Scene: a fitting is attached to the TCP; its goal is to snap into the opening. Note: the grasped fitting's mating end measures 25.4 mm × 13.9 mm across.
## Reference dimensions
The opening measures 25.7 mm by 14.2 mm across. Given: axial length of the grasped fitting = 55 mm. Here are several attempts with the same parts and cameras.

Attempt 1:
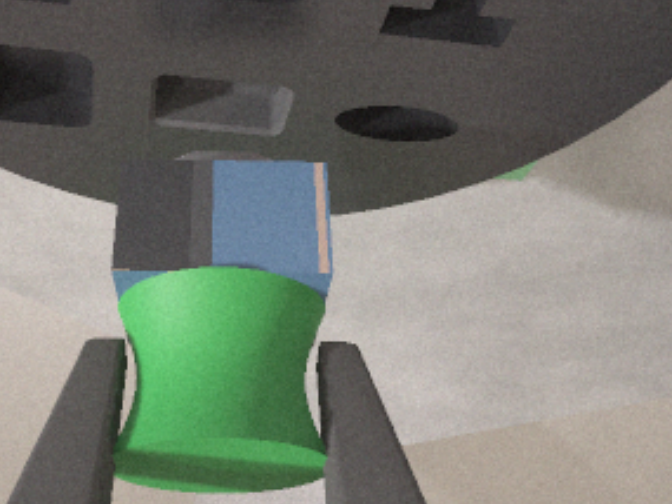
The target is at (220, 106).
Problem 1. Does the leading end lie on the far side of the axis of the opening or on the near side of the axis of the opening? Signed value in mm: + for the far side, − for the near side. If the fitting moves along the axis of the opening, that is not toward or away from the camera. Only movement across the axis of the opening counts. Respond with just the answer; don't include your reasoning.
-5.8

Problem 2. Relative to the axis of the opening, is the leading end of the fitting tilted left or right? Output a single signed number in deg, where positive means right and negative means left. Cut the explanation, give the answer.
0

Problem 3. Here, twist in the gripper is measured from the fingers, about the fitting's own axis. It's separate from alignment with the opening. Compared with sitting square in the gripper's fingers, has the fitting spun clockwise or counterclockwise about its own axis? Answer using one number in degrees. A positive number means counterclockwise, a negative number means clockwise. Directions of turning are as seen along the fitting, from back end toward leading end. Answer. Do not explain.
0
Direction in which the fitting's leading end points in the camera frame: [0.00, -0.86, 0.52]
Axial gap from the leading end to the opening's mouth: 17.3 mm

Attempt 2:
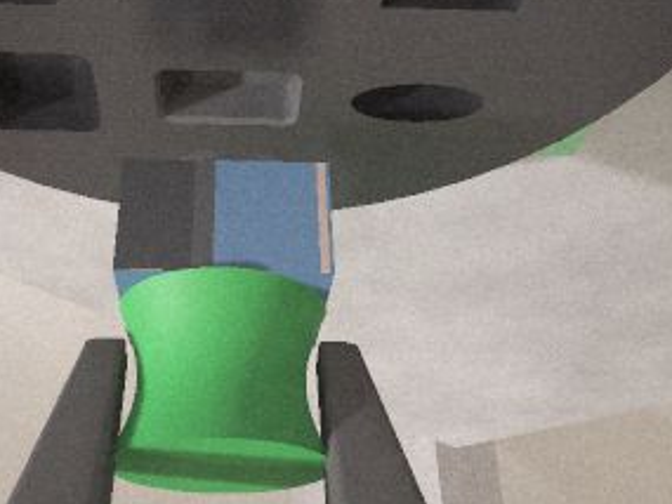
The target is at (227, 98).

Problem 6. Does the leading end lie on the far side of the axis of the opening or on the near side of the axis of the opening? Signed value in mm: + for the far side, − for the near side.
0.0

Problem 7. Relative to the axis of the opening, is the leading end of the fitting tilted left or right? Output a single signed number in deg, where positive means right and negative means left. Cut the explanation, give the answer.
0

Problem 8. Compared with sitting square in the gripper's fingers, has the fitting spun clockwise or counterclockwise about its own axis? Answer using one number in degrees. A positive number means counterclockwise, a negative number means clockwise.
0
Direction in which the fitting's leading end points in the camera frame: [0.01, -0.86, 0.52]
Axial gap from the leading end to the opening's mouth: 14.7 mm

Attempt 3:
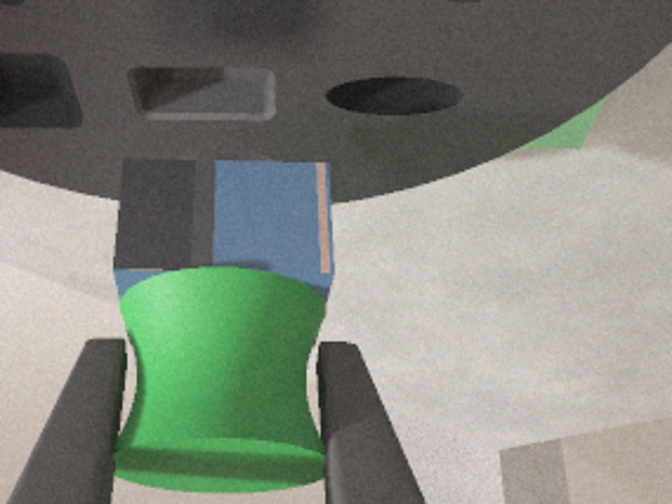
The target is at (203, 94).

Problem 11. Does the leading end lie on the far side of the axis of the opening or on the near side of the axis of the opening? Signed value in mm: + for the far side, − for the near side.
-1.0

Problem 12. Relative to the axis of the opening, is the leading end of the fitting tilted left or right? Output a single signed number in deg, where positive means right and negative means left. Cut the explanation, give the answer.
-2

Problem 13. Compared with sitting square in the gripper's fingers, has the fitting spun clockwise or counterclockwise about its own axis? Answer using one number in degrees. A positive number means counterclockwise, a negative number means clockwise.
0
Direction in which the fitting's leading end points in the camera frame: [0.01, -0.86, 0.52]
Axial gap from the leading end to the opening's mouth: 15.9 mm

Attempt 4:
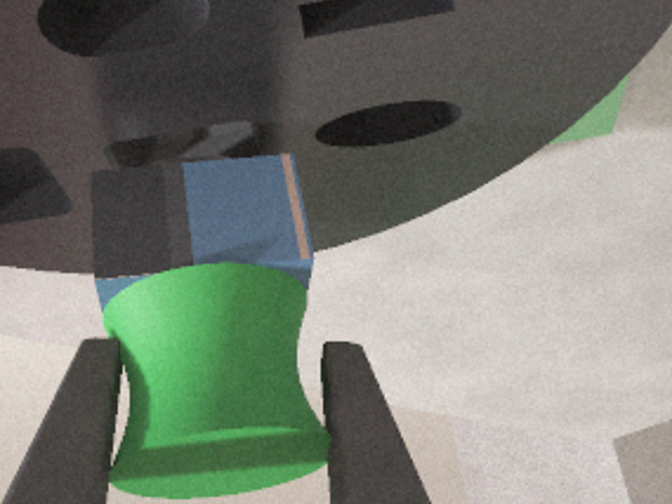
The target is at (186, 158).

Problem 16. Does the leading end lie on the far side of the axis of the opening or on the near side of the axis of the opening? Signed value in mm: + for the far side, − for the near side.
2.2

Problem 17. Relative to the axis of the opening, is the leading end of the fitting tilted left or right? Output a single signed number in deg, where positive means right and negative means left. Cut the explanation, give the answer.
-4

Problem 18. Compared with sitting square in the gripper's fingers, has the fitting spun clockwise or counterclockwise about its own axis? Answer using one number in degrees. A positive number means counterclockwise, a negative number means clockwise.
0
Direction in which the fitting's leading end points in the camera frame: [-0.13, -0.83, 0.55]
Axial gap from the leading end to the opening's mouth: 0.6 mm

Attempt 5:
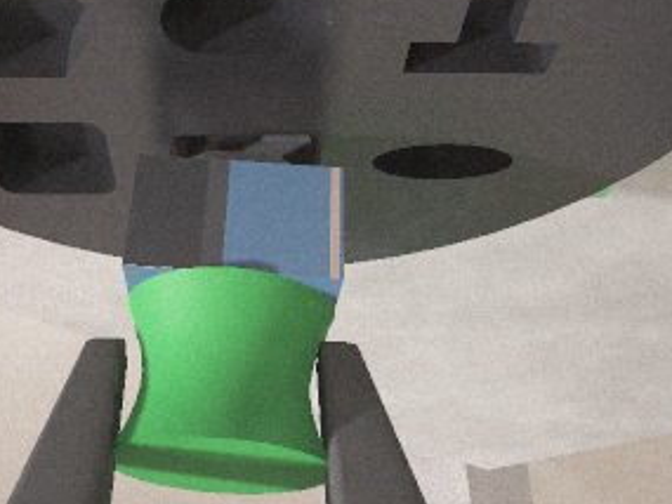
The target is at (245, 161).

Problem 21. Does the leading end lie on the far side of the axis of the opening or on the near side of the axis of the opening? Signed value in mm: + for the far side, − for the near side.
-2.0

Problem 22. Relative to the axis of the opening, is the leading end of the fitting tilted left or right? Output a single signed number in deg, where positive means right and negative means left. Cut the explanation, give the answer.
3

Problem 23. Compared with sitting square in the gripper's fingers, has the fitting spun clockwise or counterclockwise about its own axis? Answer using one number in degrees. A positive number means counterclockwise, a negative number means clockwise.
0
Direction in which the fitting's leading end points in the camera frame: [0.06, -0.85, 0.52]
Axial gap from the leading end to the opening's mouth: 1.6 mm

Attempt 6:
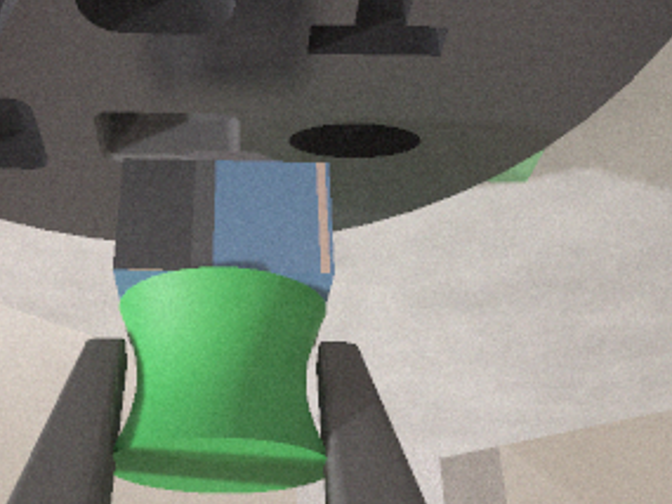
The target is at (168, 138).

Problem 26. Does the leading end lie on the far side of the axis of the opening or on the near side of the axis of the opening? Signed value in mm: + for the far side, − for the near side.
-7.8

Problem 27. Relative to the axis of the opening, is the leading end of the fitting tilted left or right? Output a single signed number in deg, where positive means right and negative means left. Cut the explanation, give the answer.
0

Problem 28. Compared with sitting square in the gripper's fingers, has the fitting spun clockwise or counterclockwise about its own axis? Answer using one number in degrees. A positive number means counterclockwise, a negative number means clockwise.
0
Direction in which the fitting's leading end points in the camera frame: [0.01, -0.86, 0.52]
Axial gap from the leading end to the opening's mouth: 10.3 mm

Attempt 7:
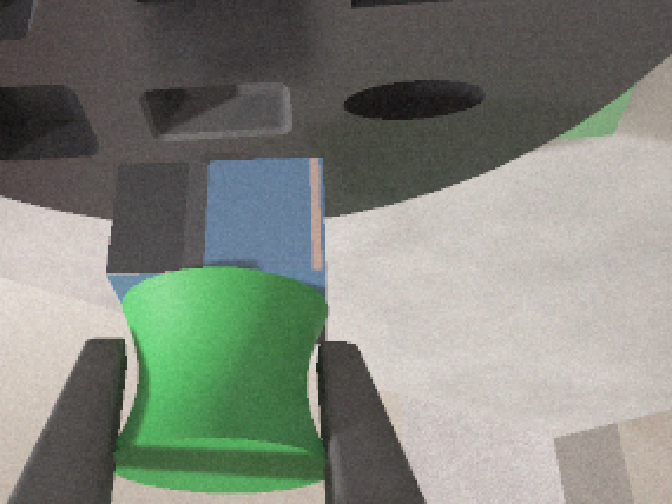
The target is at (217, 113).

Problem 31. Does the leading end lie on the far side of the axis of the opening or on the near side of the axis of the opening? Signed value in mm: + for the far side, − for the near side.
0.3

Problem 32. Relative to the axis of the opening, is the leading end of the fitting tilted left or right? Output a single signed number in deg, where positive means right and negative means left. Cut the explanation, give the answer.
1

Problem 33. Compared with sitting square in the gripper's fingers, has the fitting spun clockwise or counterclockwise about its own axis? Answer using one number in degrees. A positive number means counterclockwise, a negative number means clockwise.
7
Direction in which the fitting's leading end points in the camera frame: [0.02, -0.86, 0.52]
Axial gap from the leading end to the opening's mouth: 10.8 mm

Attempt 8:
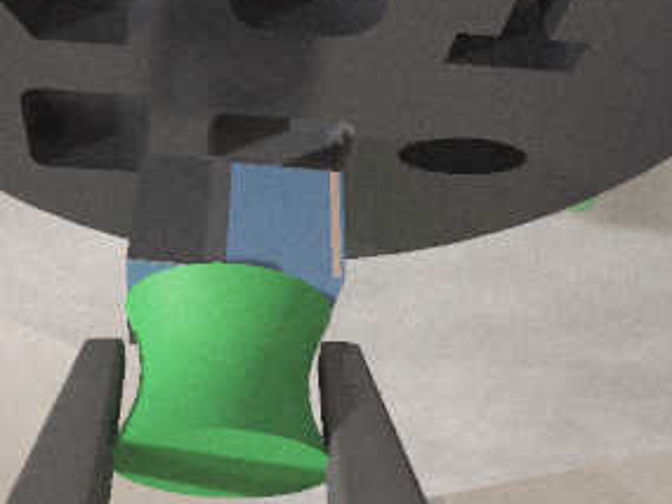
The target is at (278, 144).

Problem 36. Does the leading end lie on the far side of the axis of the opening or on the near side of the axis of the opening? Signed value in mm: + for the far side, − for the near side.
-3.3

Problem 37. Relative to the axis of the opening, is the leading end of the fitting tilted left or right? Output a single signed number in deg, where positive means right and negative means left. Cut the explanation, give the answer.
2

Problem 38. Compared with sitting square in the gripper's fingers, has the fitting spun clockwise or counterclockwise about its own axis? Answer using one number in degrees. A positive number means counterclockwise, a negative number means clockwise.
-4
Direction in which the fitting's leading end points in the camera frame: [0.04, -0.82, 0.57]
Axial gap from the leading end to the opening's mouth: 8.3 mm
